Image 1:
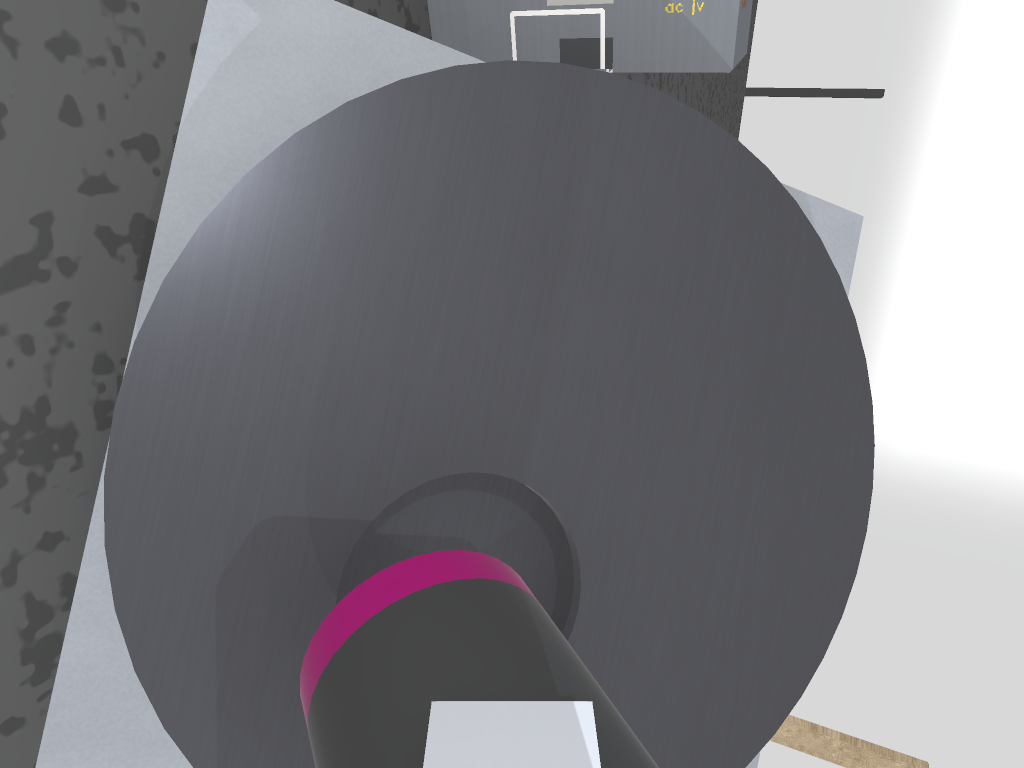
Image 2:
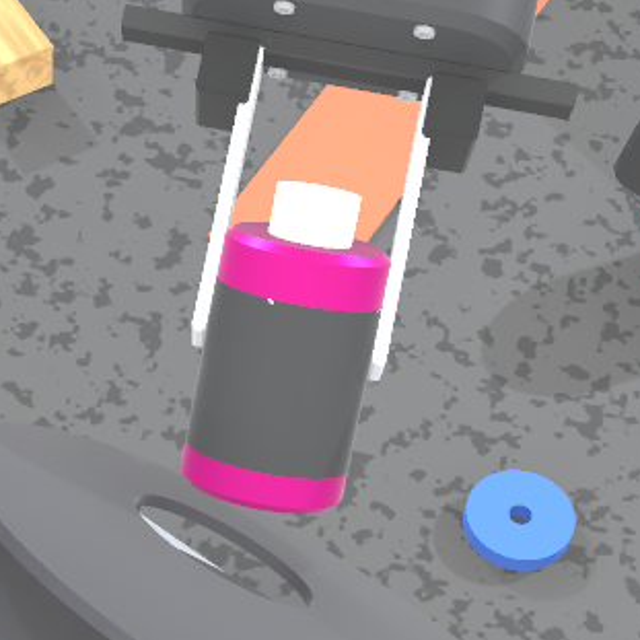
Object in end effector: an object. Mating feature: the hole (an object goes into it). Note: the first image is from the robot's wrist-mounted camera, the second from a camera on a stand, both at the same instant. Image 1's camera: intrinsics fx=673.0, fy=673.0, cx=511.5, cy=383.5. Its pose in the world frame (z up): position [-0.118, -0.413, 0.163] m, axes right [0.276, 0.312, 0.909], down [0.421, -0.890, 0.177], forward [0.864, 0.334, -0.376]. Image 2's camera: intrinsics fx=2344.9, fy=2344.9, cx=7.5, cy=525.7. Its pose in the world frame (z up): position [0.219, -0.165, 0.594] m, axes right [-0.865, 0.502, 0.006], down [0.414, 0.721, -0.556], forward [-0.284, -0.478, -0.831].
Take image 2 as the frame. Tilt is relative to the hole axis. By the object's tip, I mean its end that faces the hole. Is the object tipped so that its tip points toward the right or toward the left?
Its tip points toward the right.
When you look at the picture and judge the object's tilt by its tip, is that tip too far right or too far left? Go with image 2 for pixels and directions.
The tip is too far right.
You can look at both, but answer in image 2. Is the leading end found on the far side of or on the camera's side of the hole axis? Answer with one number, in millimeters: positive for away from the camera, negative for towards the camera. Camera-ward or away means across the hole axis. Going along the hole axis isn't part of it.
+12.7
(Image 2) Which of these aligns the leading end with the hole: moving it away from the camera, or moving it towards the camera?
Towards
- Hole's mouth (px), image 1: (466, 599)
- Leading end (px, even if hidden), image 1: (421, 646)
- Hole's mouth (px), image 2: (224, 550)
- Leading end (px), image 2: (259, 490)
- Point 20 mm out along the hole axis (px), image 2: (265, 481)
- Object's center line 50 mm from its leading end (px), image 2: (298, 294)
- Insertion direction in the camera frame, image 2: [-0.47, 0.84, 0.27]
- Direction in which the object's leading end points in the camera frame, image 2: [-0.16, 0.95, 0.28]
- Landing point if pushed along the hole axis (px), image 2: (230, 539)
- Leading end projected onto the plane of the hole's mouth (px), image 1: (402, 614)
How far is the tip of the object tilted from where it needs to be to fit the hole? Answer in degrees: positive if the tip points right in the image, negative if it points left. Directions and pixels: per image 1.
-4.6°
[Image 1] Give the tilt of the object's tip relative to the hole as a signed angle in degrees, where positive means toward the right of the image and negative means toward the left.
-4.6°
